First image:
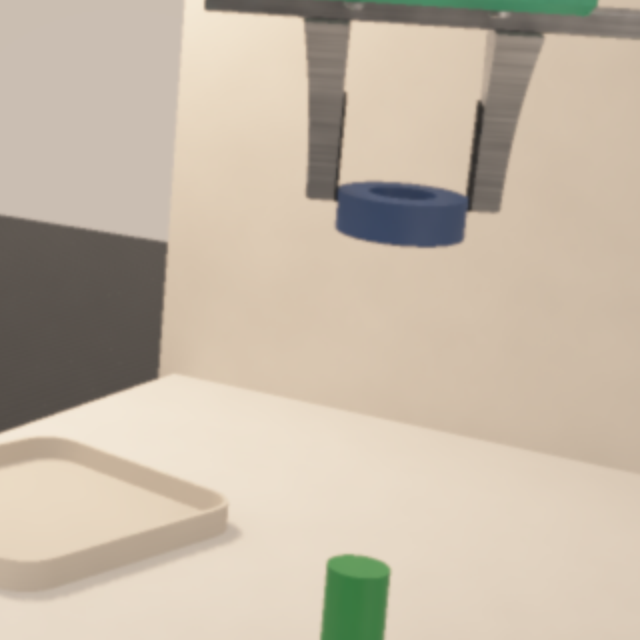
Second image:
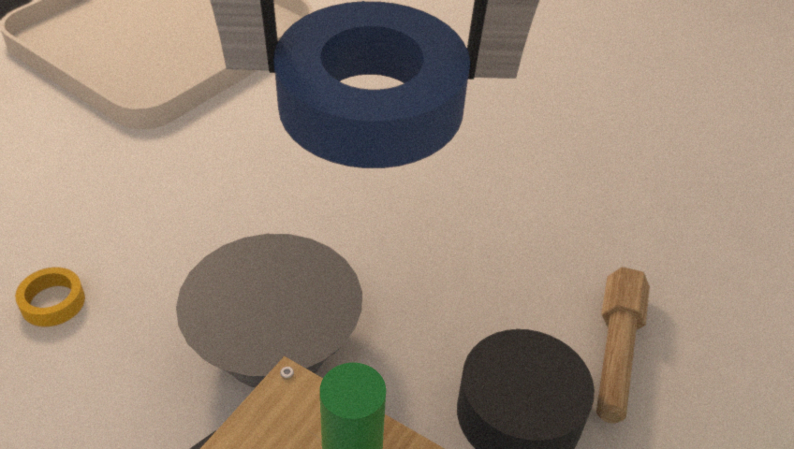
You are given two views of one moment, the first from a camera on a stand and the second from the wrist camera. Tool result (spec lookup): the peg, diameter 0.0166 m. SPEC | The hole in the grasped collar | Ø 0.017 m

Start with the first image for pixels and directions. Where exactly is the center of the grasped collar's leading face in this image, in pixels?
(399, 233)

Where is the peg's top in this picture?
(358, 566)

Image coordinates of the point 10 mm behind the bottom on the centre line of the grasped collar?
(402, 194)

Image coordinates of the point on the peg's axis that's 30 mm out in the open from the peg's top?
(368, 454)

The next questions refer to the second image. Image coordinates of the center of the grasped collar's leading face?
(371, 105)

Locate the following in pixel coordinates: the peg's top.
(352, 389)

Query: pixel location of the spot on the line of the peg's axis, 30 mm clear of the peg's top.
(353, 314)

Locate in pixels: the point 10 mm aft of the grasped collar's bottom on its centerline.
(372, 58)

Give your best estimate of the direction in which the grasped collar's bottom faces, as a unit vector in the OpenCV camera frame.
[-0.04, 0.66, 0.75]

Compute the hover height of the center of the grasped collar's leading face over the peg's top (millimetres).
87

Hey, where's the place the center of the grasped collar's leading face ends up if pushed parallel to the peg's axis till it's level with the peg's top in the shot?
(363, 388)

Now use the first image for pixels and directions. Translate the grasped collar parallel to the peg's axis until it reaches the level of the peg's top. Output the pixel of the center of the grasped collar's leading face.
(369, 566)

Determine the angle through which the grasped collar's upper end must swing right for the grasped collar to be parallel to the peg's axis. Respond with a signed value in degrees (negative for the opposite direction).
0

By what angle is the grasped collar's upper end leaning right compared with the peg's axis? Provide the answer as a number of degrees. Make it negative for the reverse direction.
0

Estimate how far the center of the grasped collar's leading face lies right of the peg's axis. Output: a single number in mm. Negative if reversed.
3

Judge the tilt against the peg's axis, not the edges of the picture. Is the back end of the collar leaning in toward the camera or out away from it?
toward

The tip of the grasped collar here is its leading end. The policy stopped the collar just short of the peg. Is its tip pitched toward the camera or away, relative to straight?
Its tip is pitched away from the camera.

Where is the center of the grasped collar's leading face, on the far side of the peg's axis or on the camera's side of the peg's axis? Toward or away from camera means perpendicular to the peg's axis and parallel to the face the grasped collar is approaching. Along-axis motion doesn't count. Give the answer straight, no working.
Far side

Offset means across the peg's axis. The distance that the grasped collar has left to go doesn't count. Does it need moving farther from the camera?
No.
